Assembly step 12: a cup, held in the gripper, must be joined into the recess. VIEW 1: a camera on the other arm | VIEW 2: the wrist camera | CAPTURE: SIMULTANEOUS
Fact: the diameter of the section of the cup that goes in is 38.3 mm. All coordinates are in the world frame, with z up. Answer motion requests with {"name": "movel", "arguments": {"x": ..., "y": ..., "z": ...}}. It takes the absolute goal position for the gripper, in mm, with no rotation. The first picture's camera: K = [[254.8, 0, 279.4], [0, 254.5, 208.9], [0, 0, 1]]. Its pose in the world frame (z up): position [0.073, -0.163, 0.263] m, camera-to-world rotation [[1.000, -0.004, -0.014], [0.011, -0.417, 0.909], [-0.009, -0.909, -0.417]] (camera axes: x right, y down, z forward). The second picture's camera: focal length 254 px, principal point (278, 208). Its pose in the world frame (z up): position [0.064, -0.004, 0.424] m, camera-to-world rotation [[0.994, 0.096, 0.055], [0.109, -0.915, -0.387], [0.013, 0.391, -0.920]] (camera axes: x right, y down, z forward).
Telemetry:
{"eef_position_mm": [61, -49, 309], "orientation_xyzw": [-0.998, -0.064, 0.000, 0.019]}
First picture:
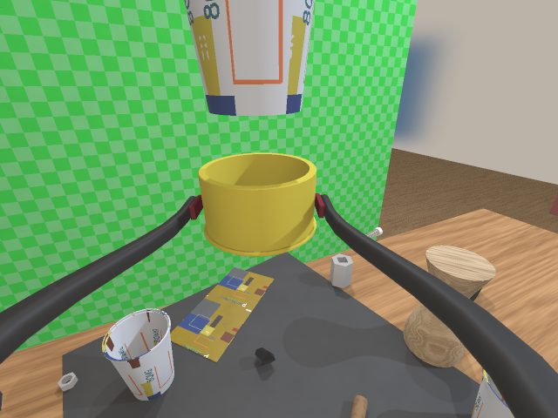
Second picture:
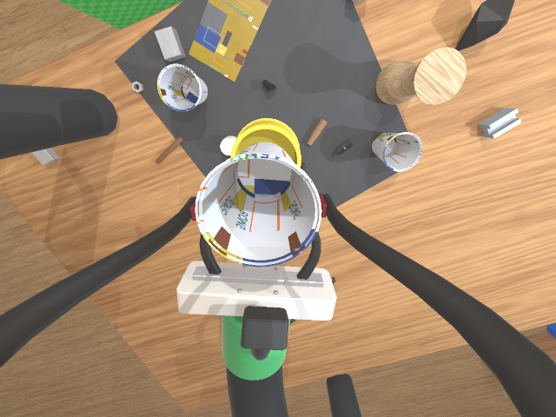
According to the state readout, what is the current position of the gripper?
[61, -49, 309]
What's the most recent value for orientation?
[-0.998, -0.064, 0.000, 0.019]
